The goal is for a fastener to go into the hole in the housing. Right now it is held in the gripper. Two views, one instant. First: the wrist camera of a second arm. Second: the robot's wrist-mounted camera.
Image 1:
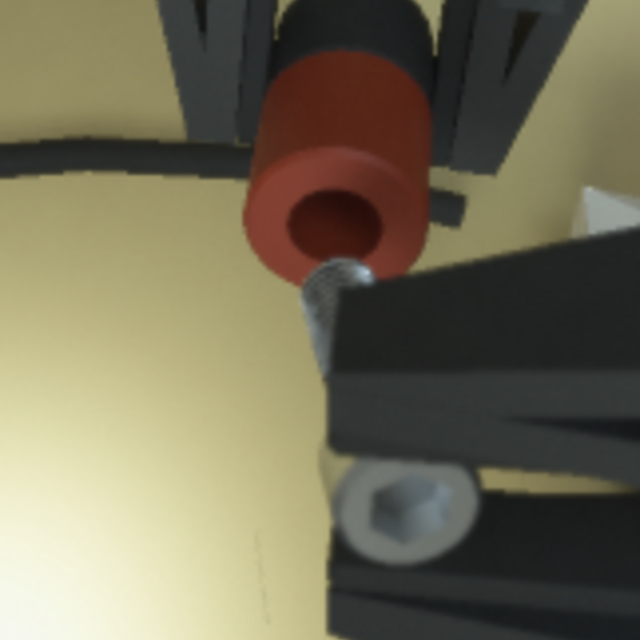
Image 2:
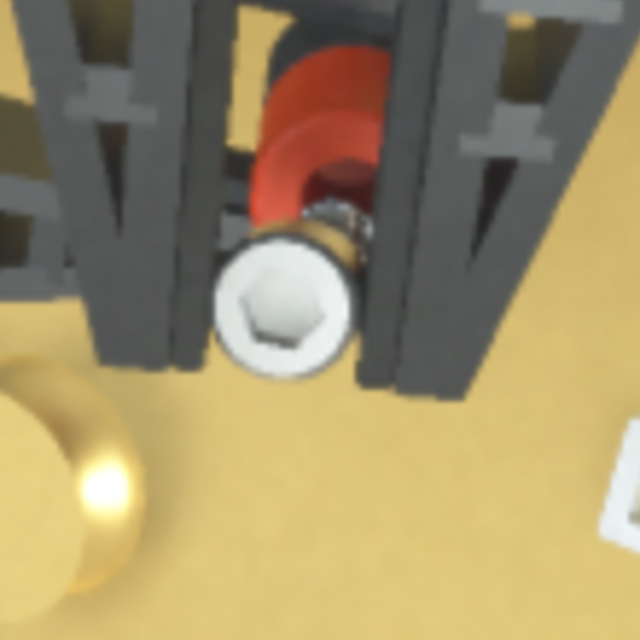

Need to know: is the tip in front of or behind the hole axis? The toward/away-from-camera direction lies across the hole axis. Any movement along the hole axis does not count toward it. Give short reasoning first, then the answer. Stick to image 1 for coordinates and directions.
Image 1: tip at (339,291), hole at (334,227)
Image 2: tip at (334,241), hole at (349,205)
Let g be the gap along the axis, d the offset away from image 1's camera, and s the offset to the right in image 1
s ≈ 0.7 mm
In image 1 it looks 3.8 mm out along the axis: 0.61 g + 0.79 d = 3.8
In image 2 it looks -0.8 mm across the axis (right is positive): 0.99 d + 0.16 s = -0.8
Solving: g = 7.4 mm, d = -0.9 mm
Answer: In front
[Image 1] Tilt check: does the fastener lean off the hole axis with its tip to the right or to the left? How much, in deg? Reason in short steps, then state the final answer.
Tip at (339,291)
20 mm back along its center line: (407,503)
If it were straight, that would be at (314,547)
The difference has a component of 87.3 px to the right
At about 20.13 px/mm, that's 87.3 / 20.13 = 4.3 mm
Its back end leans asin(4.3 / 20) = 12° that way, so its tip points to the left
Answer: Left, 12°
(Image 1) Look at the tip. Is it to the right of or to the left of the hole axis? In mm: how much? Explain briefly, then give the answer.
Tip at (339,291), hole at (334,227)
Gap along the axis ≈ 7.5 mm
Pushed straight in, it lands at (346,216)
Its miss has a component of 10.5 px to the right
Scale that way ≈ 15.43 px/mm
Offset = 10.5 / 15.43 = 0.7 mm
Answer: Right, 0.7 mm
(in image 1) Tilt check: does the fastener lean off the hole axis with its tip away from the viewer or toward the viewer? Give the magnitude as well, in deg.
Away, 9°
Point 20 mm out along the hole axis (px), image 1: (311,450)
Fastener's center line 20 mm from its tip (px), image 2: (282,307)
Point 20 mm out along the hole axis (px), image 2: (346,349)
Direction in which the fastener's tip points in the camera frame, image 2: [0.24, -0.22, 0.95]
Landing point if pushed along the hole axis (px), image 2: (336,193)
